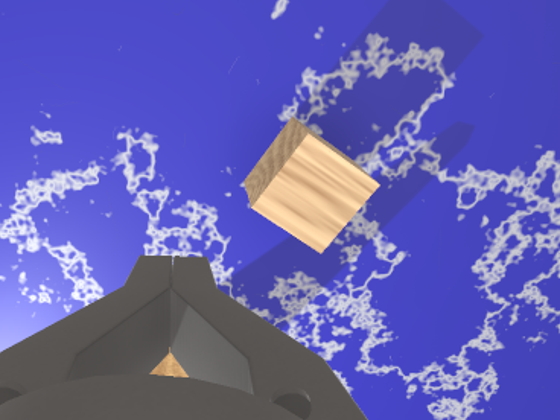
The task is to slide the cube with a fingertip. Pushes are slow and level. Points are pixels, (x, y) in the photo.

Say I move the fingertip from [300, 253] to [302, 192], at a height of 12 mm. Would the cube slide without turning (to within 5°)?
No
